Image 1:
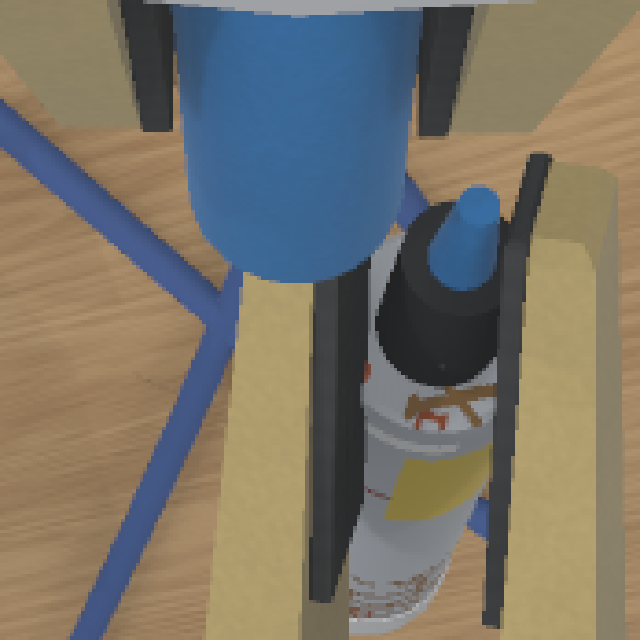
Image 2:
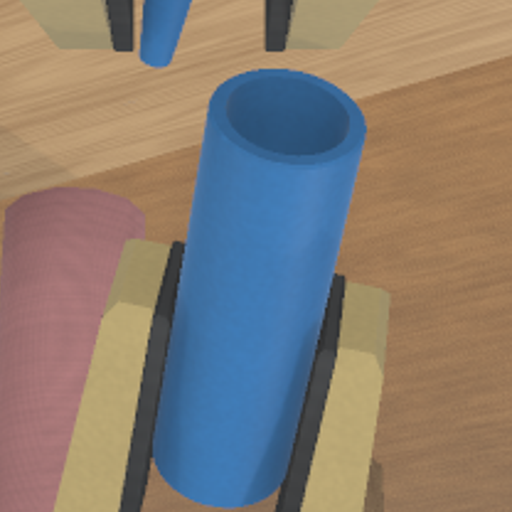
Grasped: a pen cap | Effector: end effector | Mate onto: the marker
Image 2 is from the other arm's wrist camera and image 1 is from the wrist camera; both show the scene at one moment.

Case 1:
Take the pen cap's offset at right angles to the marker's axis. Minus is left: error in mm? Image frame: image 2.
12.5 mm

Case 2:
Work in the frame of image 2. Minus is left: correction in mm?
-12.5 mm

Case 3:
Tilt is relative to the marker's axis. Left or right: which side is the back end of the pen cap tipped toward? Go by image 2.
Right

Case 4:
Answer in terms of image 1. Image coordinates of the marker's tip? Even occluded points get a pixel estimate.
(479, 205)

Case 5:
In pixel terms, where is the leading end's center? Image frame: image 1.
(295, 183)

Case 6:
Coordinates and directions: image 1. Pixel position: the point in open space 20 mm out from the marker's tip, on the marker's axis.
(518, 90)

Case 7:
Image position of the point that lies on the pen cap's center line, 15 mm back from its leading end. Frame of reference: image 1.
(296, 95)

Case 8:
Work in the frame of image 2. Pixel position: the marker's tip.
(155, 57)

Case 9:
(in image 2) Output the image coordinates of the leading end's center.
(287, 115)

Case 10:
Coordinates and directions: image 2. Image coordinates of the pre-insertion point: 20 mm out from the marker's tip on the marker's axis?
(121, 223)

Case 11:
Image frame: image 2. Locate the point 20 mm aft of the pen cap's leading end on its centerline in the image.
(255, 278)

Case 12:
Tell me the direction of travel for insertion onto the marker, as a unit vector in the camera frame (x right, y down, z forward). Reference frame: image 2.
[0.18, -0.77, -0.61]

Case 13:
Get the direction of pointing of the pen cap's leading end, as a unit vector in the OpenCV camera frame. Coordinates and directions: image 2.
[0.13, -0.79, -0.60]

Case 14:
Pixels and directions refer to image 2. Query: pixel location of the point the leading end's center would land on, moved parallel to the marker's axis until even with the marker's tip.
(294, 90)

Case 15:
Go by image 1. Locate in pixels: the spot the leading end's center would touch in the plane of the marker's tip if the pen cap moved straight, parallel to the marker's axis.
(293, 198)
